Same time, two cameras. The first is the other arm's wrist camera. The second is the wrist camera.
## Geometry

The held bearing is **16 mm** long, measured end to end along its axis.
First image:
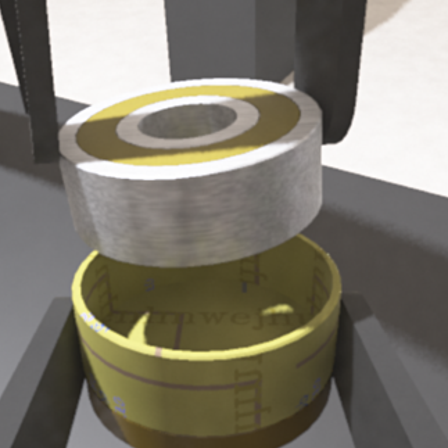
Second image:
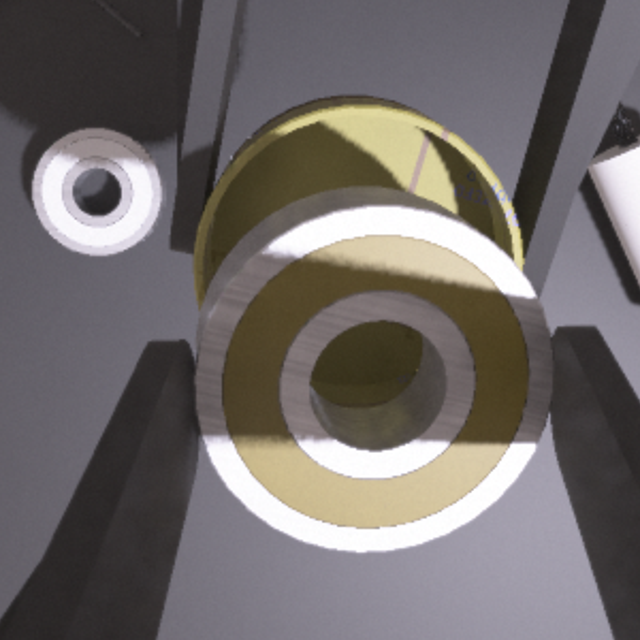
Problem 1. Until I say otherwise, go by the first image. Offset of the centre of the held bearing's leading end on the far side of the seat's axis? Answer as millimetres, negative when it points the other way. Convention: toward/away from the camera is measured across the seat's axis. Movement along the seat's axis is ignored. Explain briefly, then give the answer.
The first image: leading end at (196, 200), seat at (206, 274)
The second image: leading end at (361, 350), seat at (359, 273)
Let g be the gap along the axis, d the offset away from the first image's camera, and s the offset to the right in the first image
s ≈ -1.3 mm
In the first image it looks 13.9 mm out along the axis: 0.85 g + 0.52 d = 13.9
In the second image it looks 10.5 mm out along the axis: 0.24 g + 0.88 d - 0.42 s = 10.5
Solving: g = 11.3 mm, d = 8.2 mm
So: 8.2
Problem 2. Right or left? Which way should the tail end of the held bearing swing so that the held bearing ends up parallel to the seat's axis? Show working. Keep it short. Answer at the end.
Leading end at (196, 200)
10 mm back along its center line: (190, 150)
If it were straight, that would be at (195, 150)
The difference has a component of 4.1 px left
At about 5.57 px/mm, that's 4.1 / 5.57 = 0.7 mm
Its tail end leans asin(0.7 / 10) = 4° that way, so its leading end points right
So: Right
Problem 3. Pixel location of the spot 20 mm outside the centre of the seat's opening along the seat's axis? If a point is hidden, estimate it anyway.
(203, 174)
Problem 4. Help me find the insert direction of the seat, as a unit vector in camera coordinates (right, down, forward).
[0.03, 0.85, 0.53]
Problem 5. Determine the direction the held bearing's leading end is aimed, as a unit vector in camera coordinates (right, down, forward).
[0.10, 0.83, 0.55]
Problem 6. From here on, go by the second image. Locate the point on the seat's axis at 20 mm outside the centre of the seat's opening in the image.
(369, 309)
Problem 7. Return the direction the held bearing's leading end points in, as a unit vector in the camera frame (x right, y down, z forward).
[-0.14, -0.26, 0.95]
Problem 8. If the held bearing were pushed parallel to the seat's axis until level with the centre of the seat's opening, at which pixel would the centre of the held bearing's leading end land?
(357, 328)
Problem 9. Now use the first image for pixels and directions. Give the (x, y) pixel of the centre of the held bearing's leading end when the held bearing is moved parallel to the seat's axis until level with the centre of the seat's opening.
(198, 252)
